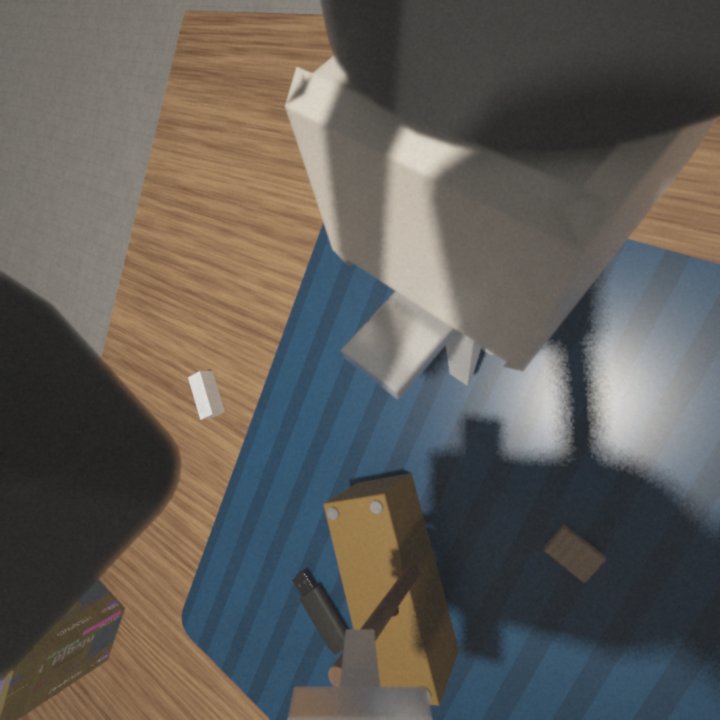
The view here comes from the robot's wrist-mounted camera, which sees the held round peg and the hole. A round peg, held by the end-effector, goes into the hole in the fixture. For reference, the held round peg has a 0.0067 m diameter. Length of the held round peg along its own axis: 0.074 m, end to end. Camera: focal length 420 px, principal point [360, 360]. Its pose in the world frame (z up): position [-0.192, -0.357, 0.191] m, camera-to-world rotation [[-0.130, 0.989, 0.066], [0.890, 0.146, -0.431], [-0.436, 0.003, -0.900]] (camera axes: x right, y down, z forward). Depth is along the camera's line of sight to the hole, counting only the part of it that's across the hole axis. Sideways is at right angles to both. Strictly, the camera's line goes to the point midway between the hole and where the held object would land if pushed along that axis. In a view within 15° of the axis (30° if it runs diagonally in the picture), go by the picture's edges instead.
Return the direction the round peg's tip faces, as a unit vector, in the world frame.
[0.00, 0.00, -1.00]
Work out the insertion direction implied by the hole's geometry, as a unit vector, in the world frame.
[0.00, 0.00, -1.00]
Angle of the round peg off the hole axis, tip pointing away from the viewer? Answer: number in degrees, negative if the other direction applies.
0
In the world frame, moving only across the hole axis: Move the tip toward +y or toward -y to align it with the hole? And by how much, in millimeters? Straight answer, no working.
-y, 8 mm
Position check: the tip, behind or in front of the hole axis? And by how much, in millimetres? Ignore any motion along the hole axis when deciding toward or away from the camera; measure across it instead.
In front, 24 mm
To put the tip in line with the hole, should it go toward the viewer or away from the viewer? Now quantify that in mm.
Away, 24 mm
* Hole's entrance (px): [391, 608]
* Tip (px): [413, 571]
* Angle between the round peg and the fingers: 26°
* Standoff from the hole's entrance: 1 mm
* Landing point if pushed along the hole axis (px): [414, 569]
